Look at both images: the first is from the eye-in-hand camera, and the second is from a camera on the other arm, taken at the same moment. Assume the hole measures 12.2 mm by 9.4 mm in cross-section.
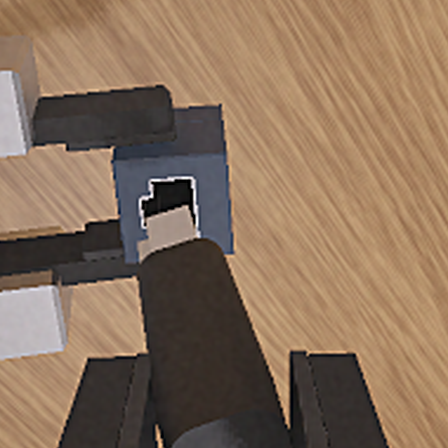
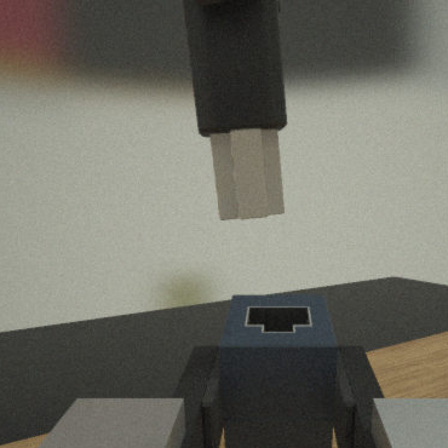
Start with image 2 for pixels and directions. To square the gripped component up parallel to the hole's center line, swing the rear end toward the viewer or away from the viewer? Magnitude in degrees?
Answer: Toward, 8°
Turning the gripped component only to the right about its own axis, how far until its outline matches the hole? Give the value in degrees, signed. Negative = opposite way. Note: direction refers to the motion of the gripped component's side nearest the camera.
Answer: -11
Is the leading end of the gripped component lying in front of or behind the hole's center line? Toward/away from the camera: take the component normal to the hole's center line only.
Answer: Behind
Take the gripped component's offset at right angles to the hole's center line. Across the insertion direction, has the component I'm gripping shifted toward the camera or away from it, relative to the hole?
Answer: It has shifted away from the camera.
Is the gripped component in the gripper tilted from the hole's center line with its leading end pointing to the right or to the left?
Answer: Right
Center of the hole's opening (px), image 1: (174, 210)
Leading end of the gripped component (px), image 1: (176, 244)
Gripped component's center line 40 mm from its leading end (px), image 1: (220, 412)
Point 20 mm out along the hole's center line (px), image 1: (172, 271)
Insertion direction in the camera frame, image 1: [-0.06, -0.39, 0.92]
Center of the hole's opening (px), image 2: (278, 316)
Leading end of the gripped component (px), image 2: (250, 215)
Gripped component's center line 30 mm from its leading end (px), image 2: (233, 42)
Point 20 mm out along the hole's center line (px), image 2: (278, 219)
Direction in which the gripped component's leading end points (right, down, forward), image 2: [0.09, 0.98, 0.19]
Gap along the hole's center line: 2.05 cm
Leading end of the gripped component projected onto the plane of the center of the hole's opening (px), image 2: (253, 313)
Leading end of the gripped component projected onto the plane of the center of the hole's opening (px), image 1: (178, 184)
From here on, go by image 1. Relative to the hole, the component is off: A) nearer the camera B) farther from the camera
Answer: A
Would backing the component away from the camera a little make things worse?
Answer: No
